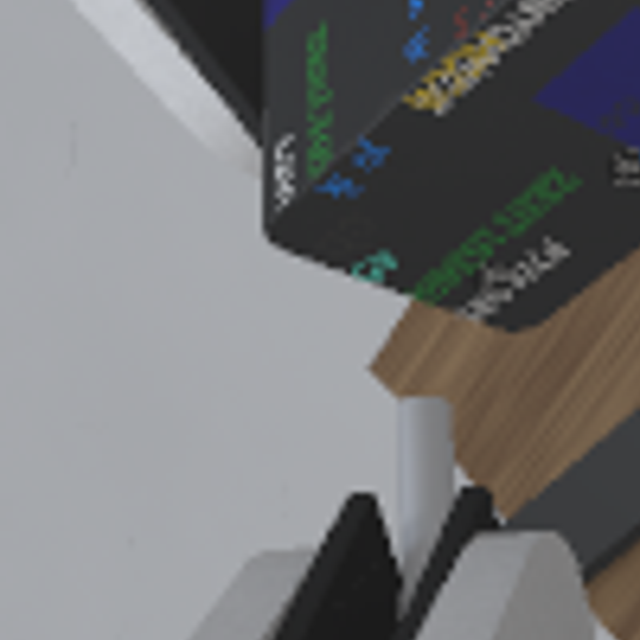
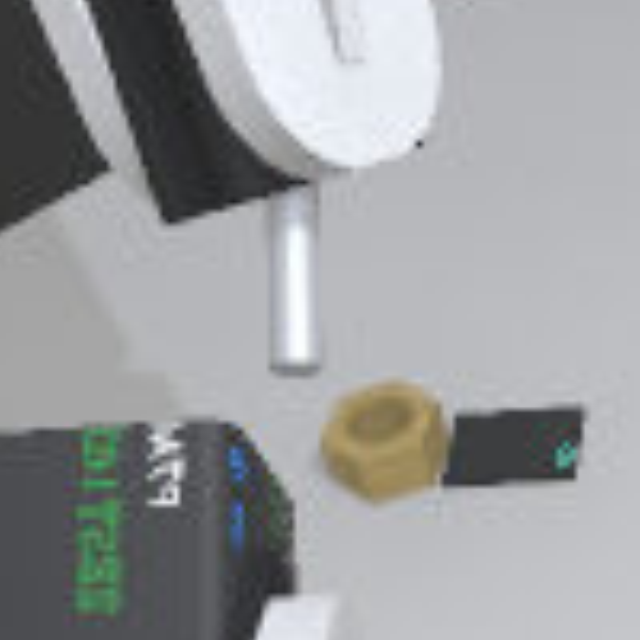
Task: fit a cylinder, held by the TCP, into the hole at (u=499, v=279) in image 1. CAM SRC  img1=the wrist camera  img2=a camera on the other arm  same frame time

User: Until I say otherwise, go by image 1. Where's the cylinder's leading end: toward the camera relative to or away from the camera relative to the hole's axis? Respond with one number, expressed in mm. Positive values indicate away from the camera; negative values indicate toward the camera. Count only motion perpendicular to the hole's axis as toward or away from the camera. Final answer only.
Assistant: 5
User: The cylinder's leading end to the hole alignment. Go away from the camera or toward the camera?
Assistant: Toward
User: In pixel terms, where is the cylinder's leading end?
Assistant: (423, 409)
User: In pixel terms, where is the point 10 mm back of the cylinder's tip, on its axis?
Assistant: (427, 520)
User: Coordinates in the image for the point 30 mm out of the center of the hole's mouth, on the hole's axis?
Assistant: (520, 617)
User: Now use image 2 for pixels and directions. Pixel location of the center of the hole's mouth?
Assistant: (210, 492)
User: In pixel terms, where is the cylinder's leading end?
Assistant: (295, 369)
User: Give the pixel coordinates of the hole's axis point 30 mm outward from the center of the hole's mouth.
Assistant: (209, 148)
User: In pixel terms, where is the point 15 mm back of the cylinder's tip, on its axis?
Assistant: (293, 195)
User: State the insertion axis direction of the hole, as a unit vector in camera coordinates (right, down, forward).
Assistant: [0.05, 0.97, -0.24]
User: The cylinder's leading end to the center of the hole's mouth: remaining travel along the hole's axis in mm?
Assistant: 9 mm
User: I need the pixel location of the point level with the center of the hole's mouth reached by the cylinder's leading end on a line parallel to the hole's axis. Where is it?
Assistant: (296, 477)
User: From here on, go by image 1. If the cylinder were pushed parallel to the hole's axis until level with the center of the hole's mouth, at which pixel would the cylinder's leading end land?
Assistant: (419, 314)
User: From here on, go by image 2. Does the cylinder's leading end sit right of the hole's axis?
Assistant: Yes
